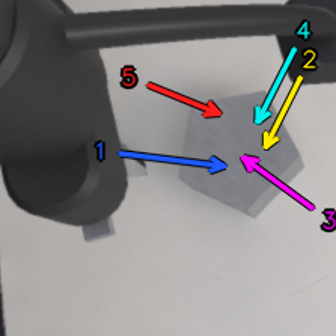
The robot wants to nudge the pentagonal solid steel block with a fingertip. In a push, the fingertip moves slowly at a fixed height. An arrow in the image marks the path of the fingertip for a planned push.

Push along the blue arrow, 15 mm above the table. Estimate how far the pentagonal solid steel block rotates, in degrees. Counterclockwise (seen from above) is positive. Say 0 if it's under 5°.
23
